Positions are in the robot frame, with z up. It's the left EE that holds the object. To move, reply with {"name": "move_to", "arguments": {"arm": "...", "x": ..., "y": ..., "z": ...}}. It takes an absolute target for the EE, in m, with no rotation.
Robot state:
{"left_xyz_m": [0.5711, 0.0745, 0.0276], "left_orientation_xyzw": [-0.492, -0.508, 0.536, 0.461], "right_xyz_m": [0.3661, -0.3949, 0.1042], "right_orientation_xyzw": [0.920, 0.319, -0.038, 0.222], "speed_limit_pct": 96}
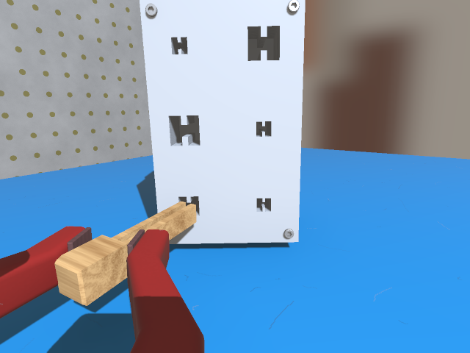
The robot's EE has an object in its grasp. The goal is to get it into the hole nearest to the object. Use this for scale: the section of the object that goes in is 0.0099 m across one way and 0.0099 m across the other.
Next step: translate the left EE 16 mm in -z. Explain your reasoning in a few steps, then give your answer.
Now at [0.5711, 0.0745, 0.0276]
Move by [0.0000, 0.0000, -0.0160]
x: 0.5711 + 0.0000 = 0.5711
y: 0.0745 + 0.0000 = 0.0745
z: 0.0276 - 0.0160 = 0.0116
Final answer: {"name": "move_to", "arguments": {"arm": "left", "x": 0.5711, "y": 0.0745, "z": 0.0116}}
